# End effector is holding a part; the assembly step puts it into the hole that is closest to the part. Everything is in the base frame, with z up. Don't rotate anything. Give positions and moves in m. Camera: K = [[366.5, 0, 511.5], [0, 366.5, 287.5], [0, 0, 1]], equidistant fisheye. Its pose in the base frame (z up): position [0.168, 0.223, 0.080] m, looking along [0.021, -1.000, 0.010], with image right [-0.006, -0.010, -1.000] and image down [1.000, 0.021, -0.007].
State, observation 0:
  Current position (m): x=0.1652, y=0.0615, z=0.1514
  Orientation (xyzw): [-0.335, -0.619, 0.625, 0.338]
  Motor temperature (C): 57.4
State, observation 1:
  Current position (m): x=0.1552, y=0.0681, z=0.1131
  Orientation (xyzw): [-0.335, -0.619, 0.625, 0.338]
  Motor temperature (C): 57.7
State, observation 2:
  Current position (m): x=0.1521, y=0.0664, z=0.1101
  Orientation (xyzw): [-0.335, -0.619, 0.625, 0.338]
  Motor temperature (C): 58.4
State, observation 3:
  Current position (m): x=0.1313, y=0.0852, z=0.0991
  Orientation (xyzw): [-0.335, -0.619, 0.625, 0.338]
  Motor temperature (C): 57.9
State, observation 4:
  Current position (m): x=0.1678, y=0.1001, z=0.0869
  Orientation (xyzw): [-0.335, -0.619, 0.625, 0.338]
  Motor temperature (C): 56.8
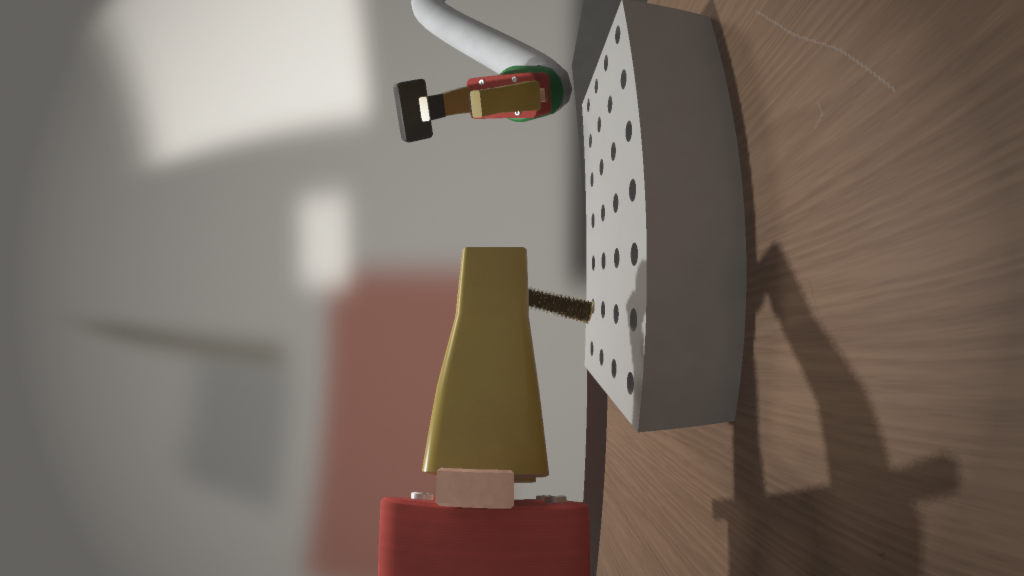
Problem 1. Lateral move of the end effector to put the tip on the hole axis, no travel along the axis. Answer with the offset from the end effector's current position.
x=0.0030, y=-0.0043, z=0.0000

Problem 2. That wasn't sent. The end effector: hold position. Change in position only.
x=0.0000, y=0.0000, z=0.0000

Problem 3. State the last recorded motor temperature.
56.8 C

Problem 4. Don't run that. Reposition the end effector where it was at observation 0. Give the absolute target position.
x=0.1652, y=0.0615, z=0.1514
